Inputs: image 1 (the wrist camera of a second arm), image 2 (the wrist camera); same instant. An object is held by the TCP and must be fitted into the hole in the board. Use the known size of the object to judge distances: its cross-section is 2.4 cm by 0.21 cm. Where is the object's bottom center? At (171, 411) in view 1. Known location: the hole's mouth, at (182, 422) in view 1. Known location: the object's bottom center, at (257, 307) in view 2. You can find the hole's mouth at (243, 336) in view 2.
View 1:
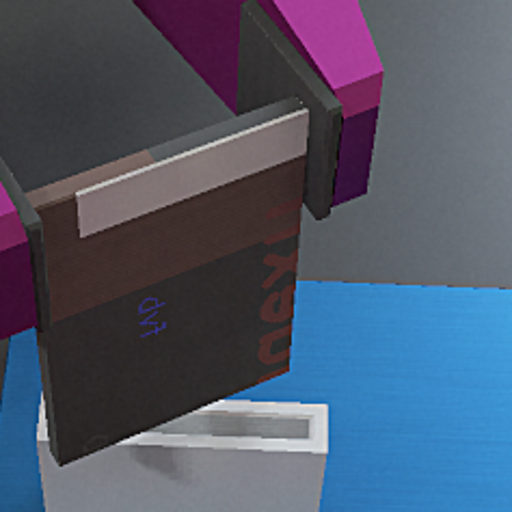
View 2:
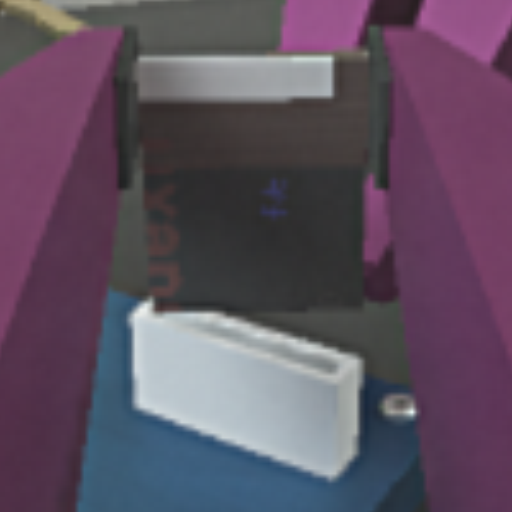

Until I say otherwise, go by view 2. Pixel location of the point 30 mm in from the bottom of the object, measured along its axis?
(252, 72)
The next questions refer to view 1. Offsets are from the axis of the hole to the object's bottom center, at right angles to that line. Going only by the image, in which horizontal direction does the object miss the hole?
Leftward
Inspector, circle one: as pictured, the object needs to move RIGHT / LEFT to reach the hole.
Right
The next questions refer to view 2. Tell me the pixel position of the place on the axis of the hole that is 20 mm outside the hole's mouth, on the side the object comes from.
(242, 184)
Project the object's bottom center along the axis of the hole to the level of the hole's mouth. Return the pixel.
(257, 333)
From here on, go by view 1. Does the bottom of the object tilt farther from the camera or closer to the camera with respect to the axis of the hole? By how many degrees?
Closer, 3 degrees
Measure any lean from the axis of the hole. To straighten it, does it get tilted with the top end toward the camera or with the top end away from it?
Top toward
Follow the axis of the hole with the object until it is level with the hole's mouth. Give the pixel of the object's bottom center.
(171, 434)
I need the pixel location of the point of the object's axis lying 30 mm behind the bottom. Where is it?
(167, 169)
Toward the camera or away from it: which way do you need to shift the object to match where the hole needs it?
Away
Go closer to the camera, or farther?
Farther.
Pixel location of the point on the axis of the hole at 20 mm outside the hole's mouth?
(184, 286)
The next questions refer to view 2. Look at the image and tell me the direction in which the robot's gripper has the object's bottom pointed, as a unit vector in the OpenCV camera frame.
[0.02, 0.94, 0.35]
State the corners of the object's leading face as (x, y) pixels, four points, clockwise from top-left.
(152, 303), (361, 300), (362, 310), (151, 313)
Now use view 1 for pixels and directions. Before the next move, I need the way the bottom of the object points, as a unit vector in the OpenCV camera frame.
[0.00, 0.58, 0.81]
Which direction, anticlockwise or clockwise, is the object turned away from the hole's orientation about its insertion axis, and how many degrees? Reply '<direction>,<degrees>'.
anticlockwise,31
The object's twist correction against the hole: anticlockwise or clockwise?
The twist correction is clockwise.
